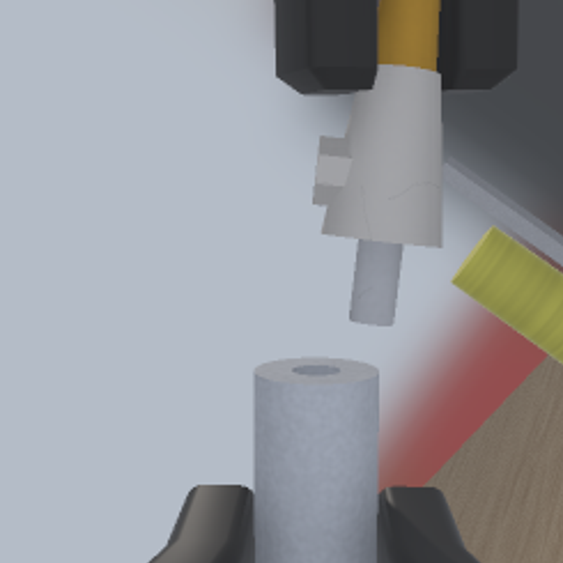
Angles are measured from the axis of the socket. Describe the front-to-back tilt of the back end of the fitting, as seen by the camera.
Leaning away from the camera

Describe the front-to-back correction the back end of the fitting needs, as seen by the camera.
Leaning toward the camera

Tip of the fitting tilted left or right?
Left

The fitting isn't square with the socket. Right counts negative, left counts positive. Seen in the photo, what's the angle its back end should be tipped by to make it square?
6°

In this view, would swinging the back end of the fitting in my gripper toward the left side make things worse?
No

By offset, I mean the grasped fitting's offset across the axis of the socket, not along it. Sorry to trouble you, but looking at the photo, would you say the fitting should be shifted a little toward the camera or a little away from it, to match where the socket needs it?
toward

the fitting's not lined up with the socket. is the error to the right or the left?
to the right

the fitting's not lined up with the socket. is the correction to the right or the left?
to the left

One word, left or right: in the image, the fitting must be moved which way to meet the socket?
left
